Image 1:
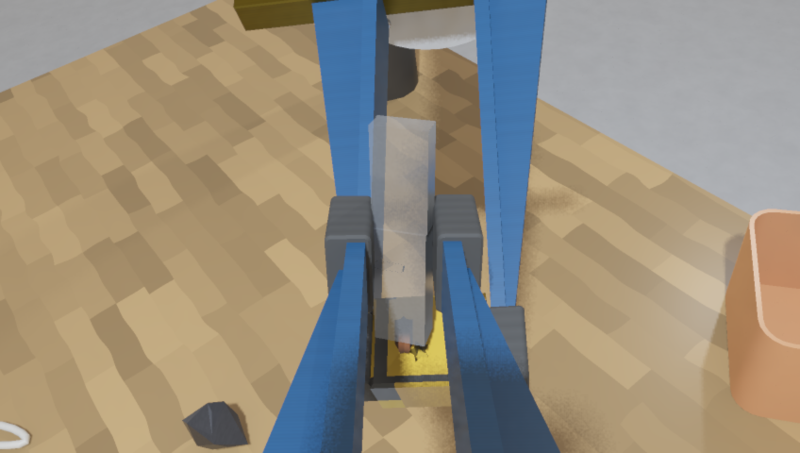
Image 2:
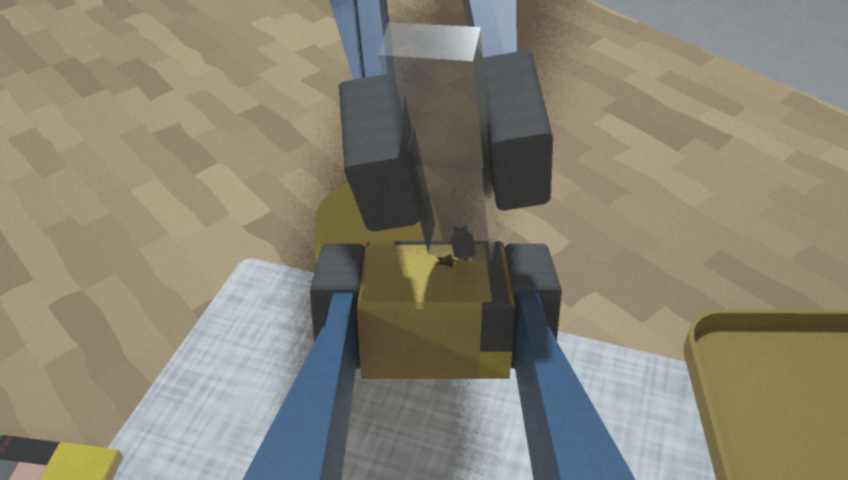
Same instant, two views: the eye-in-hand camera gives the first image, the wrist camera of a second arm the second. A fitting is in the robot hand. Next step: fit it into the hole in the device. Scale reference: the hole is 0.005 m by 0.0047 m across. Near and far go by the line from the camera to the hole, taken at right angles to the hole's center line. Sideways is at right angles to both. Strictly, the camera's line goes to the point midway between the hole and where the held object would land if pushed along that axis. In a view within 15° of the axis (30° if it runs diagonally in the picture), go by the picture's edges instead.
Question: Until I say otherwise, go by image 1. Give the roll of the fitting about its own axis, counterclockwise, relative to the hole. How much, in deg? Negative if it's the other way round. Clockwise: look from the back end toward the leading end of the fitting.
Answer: -13
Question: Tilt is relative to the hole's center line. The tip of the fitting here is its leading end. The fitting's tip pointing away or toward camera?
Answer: toward
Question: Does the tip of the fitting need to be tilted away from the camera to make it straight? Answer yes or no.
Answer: yes
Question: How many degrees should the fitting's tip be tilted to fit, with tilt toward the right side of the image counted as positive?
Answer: 18°
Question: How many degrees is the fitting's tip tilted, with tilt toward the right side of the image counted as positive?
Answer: -18°
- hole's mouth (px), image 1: [419, 351]
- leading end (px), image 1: [404, 350]
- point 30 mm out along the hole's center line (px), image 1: [396, 294]
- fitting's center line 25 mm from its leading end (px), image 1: [403, 255]
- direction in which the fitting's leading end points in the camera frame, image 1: [0.01, 0.87, 0.50]
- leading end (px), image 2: [464, 255]
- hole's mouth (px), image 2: [446, 260]
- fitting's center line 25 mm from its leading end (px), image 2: [451, 177]
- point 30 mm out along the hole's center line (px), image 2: [449, 103]
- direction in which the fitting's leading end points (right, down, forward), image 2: [0.12, 0.49, 0.86]
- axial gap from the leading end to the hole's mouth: 1.1 mm
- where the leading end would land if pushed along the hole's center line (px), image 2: [464, 260]
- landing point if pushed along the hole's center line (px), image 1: [404, 352]
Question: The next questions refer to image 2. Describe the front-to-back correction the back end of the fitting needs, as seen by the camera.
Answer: Leaning away from the camera
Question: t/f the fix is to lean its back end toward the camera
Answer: false
